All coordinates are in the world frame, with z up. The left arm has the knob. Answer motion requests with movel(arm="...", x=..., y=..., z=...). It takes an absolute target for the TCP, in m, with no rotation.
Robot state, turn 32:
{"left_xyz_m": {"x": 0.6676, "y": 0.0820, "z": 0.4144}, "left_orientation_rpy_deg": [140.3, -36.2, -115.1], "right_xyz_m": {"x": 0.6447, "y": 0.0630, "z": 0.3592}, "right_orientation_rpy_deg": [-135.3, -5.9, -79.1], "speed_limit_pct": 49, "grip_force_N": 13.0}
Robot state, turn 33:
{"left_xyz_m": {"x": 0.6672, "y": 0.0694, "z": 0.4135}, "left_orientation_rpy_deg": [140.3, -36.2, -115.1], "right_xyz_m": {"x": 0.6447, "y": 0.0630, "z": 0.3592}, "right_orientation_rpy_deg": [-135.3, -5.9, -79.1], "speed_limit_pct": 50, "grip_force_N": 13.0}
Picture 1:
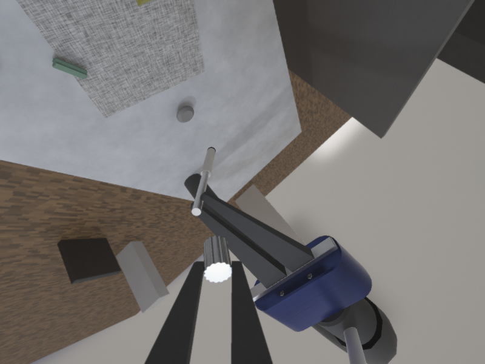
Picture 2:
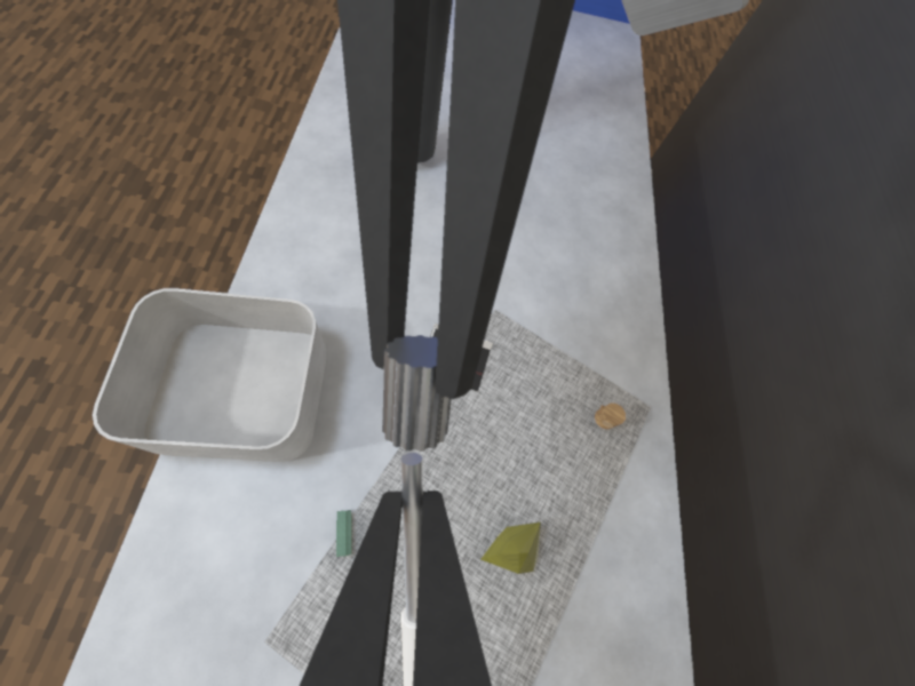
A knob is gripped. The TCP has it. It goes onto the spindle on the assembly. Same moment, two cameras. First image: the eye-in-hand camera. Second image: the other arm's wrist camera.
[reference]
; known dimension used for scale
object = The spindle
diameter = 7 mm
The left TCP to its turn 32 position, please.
movel(arm="left", x=0.6676, y=0.0820, z=0.4144)

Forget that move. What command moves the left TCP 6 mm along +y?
movel(arm="left", x=0.6672, y=0.0754, z=0.4135)
